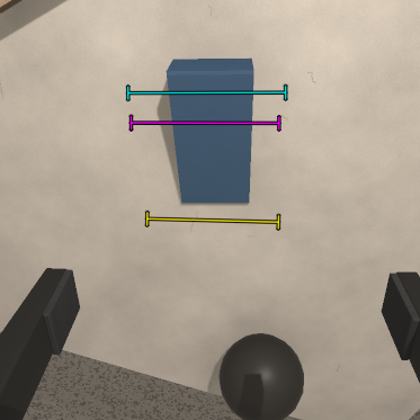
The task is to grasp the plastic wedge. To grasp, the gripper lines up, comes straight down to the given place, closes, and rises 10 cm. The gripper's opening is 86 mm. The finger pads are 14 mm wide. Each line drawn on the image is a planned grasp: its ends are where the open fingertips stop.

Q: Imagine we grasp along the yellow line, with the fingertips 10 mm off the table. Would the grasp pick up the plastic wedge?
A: No.
